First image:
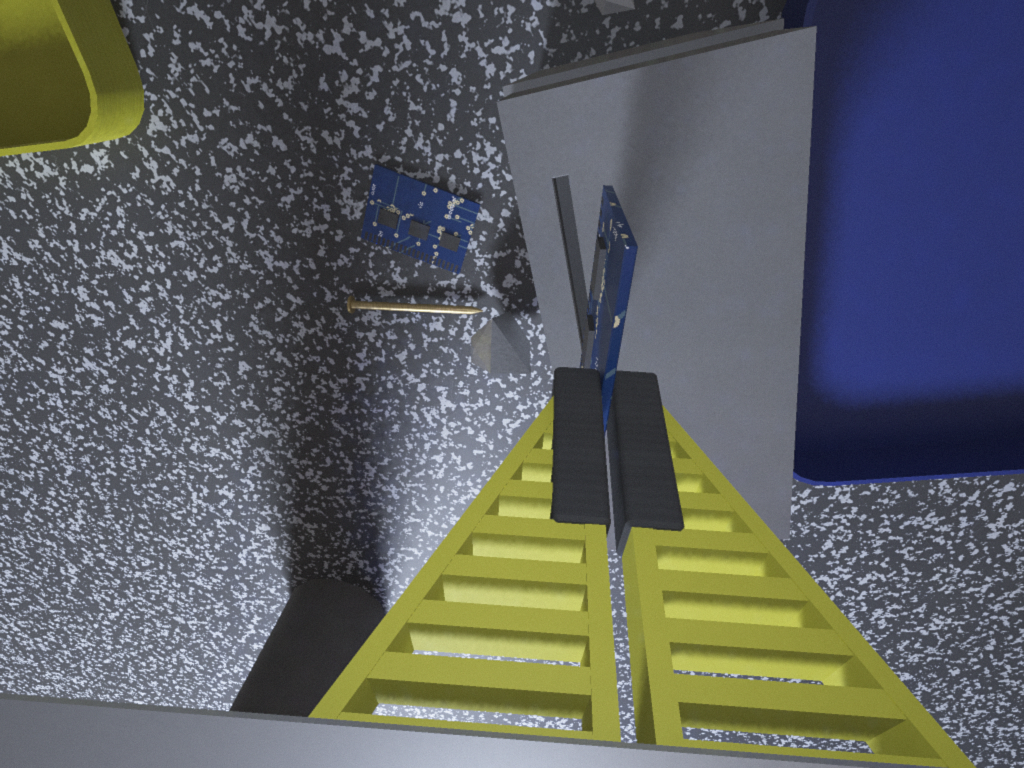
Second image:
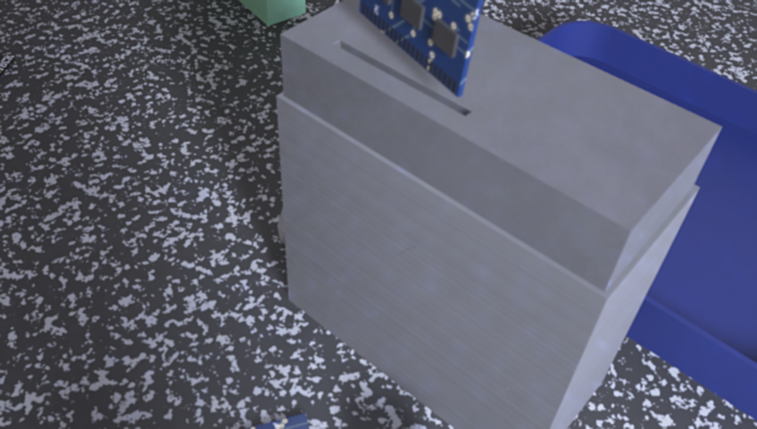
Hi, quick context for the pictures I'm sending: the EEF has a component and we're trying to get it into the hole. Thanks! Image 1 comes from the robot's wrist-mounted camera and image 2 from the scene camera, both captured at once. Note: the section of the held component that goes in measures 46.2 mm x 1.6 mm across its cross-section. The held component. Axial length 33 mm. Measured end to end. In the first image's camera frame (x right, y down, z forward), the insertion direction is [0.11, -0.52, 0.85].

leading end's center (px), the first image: [591, 307]
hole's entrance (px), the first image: [580, 295]
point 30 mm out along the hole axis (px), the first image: [578, 366]
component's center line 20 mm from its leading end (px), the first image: [598, 358]
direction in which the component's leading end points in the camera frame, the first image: [0.05, -0.54, 0.84]
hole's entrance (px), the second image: [399, 75]
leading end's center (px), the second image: [407, 51]
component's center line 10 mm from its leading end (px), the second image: [412, 19]
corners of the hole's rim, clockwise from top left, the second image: [333, 43], [340, 39], [471, 110], [465, 115]
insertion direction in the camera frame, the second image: [-0.05, 0.69, 0.72]
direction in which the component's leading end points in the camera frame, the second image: [-0.10, 0.71, 0.70]
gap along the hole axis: 6.8 mm
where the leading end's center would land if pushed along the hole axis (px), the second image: [405, 72]
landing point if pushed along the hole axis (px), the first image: [591, 294]
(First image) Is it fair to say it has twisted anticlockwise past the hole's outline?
No
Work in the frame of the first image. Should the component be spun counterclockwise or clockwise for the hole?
Counterclockwise
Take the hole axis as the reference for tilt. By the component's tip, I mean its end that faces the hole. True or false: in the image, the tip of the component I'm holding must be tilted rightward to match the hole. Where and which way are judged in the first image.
True
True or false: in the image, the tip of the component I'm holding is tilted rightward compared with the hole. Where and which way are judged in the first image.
False
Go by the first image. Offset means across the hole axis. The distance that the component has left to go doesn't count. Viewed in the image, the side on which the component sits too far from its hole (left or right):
Right
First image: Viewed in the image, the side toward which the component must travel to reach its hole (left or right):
Left
